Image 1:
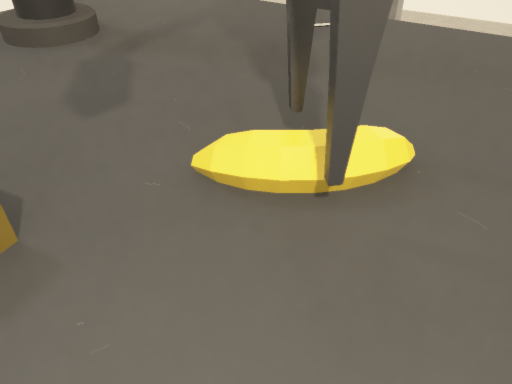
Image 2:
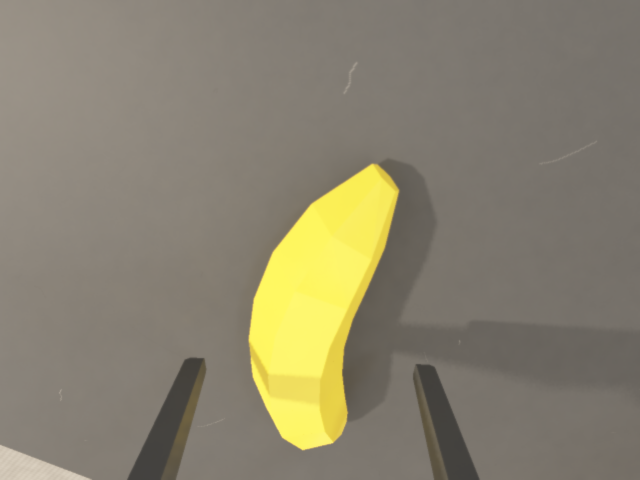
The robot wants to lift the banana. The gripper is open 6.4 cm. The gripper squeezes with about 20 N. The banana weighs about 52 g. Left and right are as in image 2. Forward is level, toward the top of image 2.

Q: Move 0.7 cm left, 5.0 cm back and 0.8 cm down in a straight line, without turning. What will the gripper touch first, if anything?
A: Nothing
